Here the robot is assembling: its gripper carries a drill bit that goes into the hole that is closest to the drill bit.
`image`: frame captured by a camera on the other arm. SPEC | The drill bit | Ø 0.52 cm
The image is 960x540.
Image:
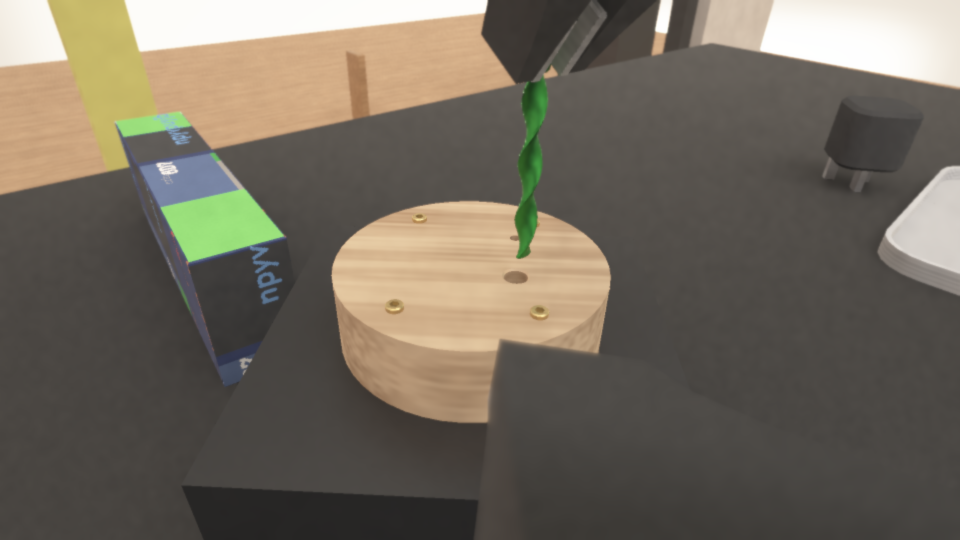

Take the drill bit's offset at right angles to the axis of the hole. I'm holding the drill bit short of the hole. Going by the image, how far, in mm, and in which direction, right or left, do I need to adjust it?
1 mm, left
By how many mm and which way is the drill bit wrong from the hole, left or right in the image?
1 mm right
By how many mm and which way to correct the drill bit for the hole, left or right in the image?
1 mm left
